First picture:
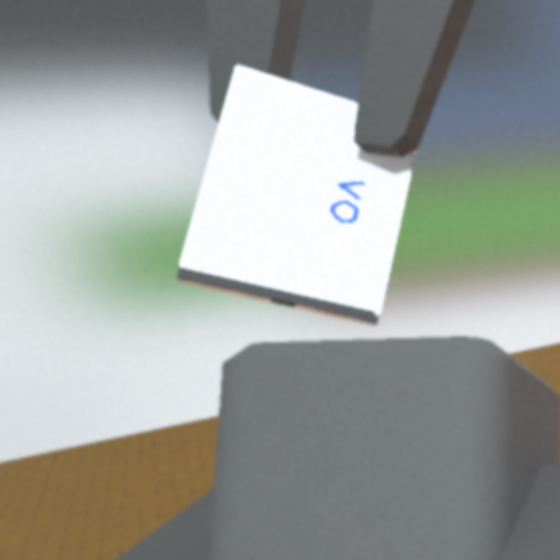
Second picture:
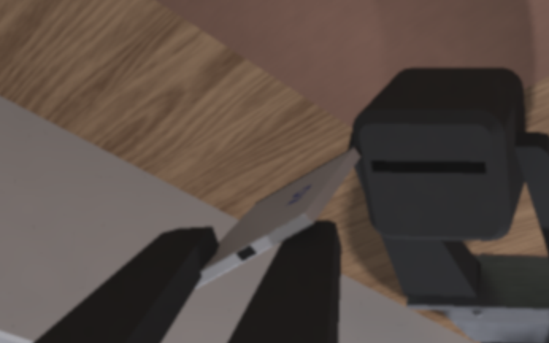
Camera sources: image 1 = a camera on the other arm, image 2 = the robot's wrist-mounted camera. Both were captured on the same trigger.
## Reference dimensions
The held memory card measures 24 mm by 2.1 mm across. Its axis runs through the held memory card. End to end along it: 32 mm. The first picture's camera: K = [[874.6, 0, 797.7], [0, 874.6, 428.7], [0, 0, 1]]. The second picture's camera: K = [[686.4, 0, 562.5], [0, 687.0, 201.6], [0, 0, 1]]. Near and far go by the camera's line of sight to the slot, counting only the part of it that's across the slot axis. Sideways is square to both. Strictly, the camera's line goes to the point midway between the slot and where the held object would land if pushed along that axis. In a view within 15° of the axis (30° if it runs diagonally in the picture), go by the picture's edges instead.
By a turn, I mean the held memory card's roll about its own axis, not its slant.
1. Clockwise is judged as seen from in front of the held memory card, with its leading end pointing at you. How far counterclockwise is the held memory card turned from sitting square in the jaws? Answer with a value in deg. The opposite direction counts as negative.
-26.6

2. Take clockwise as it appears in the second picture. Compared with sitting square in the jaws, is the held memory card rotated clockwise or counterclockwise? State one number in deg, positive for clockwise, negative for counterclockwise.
-26.6

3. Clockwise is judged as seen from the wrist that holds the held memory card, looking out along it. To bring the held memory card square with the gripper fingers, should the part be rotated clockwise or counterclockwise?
Clockwise

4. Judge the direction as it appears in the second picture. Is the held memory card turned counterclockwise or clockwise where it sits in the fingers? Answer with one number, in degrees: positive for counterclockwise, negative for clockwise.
26.6
